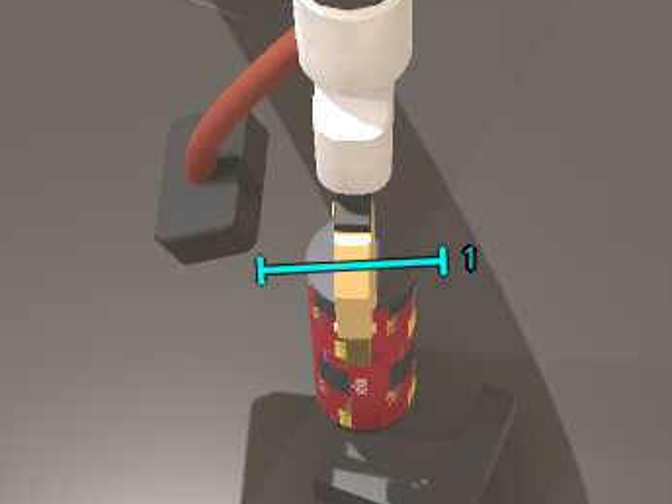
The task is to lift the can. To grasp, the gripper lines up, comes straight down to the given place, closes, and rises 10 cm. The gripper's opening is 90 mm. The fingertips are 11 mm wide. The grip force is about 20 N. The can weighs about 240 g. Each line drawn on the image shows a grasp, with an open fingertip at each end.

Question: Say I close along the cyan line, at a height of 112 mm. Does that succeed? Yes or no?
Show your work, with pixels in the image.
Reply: Open fingertips: [260, 270] and [443, 260]
Way in: clear.
The fingers overlap it by 22 mm from their tips.
Width at the pads: 52 mm
Once gripped, the pads press on it about 10° from head-on.
Weight: about 240 g
Center of mass: [363, 328], 11 mm horizontally from the middle of where it's gripped
The pads can hold that.
Answer: Yes
